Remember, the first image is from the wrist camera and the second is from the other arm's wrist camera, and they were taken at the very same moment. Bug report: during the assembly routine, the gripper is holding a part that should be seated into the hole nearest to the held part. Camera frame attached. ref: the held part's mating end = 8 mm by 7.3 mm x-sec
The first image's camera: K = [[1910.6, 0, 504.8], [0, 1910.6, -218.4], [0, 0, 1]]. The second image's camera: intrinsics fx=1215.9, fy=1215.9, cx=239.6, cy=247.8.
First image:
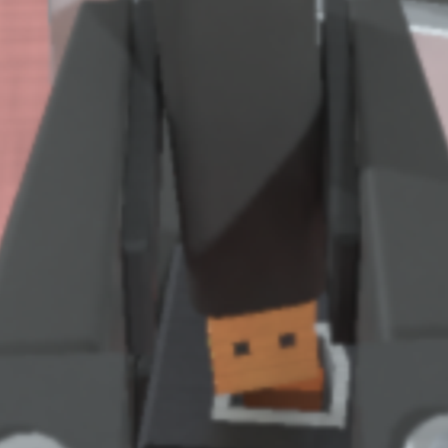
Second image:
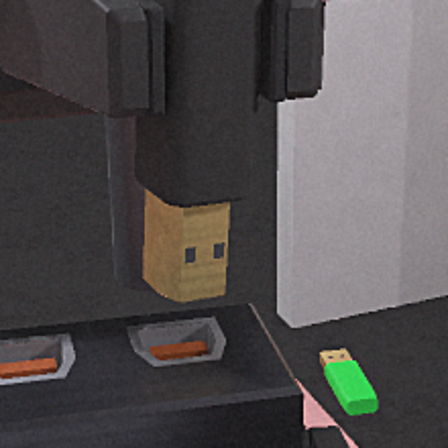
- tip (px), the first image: x=262, y=350
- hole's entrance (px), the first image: x=284, y=371
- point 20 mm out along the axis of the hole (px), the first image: x=288, y=209
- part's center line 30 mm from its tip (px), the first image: x=240, y=91
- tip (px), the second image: x=188, y=287
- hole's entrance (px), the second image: x=178, y=341
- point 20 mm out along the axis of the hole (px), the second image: x=176, y=177
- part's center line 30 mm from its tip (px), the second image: x=199, y=25
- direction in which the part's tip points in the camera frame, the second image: [-0.05, 0.93, 0.38]
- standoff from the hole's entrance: 6 mm
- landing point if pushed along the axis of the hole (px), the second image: x=188, y=331
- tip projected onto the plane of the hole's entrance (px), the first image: x=261, y=393
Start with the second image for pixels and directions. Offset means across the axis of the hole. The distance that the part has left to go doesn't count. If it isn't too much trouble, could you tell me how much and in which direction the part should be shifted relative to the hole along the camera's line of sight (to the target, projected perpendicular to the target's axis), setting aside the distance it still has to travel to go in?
3 mm toward the camera
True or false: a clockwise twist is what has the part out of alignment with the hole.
False
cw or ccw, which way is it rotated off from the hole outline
ccw
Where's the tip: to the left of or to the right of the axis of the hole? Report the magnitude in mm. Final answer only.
right, 1 mm
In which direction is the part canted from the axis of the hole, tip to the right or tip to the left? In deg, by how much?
left, 2.9 deg
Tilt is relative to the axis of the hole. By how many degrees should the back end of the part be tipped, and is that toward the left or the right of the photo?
2.9°, toward the left.
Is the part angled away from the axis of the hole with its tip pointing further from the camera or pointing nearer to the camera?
nearer
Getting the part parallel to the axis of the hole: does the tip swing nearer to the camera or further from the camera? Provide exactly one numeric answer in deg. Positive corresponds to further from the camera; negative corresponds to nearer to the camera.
2.1
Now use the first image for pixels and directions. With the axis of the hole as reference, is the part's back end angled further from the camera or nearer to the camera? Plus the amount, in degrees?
nearer, 1.2 deg
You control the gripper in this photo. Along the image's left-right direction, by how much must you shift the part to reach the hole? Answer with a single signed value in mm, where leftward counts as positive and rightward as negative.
-2 mm
